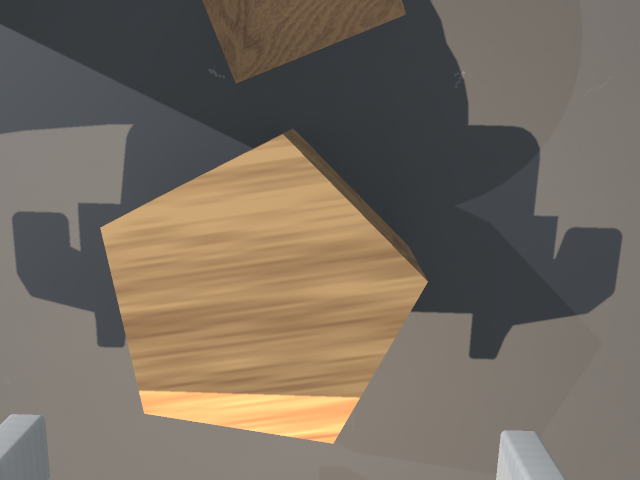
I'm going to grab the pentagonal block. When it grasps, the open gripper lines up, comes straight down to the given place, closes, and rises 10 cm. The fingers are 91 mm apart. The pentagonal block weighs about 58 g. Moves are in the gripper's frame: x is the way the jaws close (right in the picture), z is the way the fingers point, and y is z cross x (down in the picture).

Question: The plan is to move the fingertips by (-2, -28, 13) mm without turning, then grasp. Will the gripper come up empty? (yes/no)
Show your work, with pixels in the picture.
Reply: Open fingertips: (58, 296) and (483, 308)
Their height above the table: 29 mm
Way in: clear.
The fingers overlap it by 3 mm from their tips.
Width at the pads: 65 mm
Once gripped, the pads press on it about 20° from head-on.
Weight: about 58 g
Center of mass: (265, 283), 2 mm horizontally from the middle of where it's gripped
The pads can hold that.
Answer: no

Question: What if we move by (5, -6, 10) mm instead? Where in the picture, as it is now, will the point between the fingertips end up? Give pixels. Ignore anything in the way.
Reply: (298, 404)

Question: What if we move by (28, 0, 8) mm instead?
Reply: (406, 436)
